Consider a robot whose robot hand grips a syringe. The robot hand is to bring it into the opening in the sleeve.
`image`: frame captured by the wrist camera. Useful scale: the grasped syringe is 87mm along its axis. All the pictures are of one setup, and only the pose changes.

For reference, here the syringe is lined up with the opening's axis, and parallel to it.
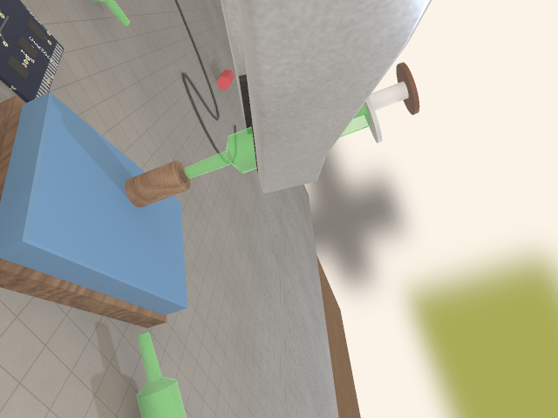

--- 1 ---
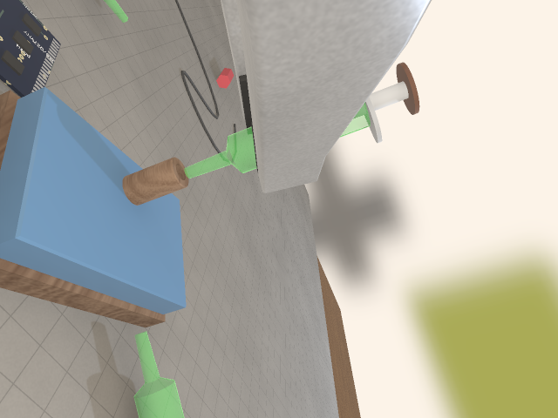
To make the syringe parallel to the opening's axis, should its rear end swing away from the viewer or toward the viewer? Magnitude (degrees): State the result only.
0°

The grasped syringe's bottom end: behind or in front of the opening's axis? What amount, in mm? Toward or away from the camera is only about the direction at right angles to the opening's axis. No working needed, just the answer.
2.2 mm behind

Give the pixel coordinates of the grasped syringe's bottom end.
(187, 173)

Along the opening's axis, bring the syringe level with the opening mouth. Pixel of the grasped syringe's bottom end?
(184, 174)

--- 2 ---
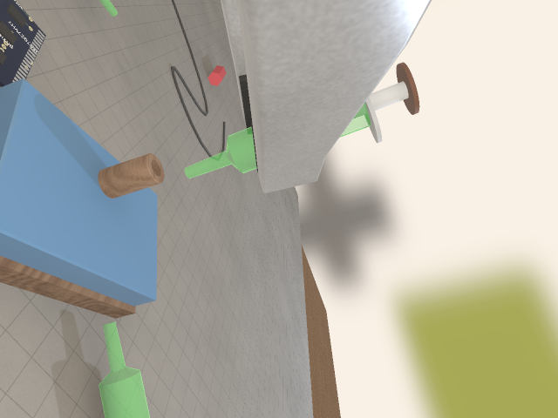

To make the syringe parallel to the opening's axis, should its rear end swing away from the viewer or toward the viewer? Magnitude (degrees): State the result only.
1° away

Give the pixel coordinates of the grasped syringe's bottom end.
(187, 173)

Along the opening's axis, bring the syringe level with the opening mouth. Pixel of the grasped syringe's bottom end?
(160, 181)

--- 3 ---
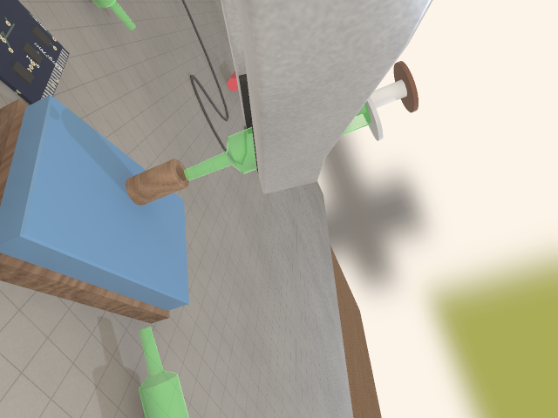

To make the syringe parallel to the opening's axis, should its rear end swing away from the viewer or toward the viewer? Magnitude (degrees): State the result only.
5° toward

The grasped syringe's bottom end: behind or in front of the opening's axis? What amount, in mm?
4.8 mm in front

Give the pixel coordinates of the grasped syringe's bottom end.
(186, 175)

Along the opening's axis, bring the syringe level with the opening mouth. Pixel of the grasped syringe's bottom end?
(177, 179)

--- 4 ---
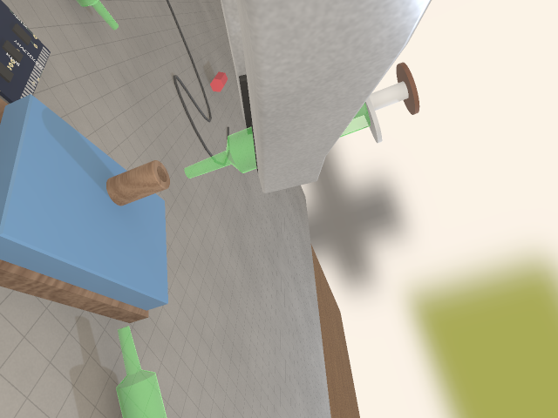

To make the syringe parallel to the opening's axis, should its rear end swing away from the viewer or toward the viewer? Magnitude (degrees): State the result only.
0°

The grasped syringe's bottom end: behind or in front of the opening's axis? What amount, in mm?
3.9 mm in front

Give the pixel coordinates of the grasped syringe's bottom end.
(187, 173)

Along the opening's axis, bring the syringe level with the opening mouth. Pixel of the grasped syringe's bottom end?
(161, 183)

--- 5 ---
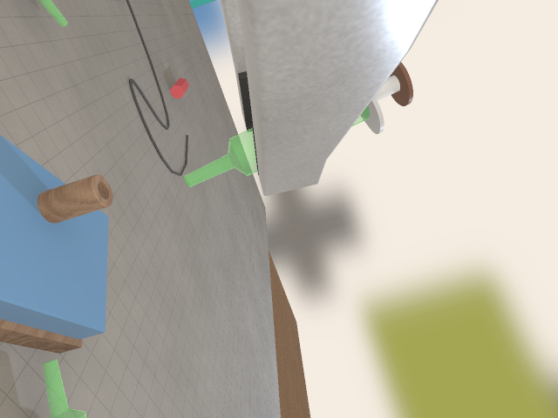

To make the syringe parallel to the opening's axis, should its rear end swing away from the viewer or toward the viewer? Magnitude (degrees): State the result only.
6° toward

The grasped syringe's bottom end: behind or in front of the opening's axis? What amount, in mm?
3.2 mm behind

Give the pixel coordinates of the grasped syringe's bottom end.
(187, 181)

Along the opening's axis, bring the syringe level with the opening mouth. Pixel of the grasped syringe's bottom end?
(113, 204)

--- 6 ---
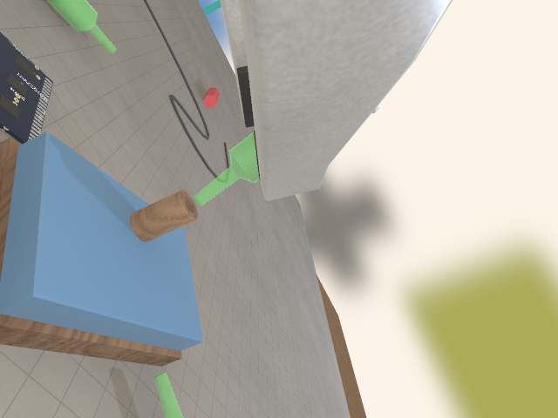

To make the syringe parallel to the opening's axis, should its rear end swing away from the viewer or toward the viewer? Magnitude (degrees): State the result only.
8° toward

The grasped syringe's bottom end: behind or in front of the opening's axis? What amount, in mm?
0.1 mm in front

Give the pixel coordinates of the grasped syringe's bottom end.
(197, 201)

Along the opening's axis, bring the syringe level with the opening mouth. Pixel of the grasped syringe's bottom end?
(189, 205)

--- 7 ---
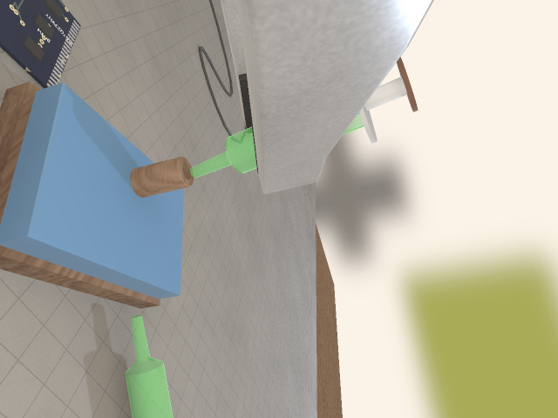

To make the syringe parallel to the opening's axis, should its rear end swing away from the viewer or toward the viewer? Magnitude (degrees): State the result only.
8° away

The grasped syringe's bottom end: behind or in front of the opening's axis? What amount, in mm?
3.5 mm behind

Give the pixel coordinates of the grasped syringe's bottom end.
(193, 172)

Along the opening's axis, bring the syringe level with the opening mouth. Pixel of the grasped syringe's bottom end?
(190, 173)
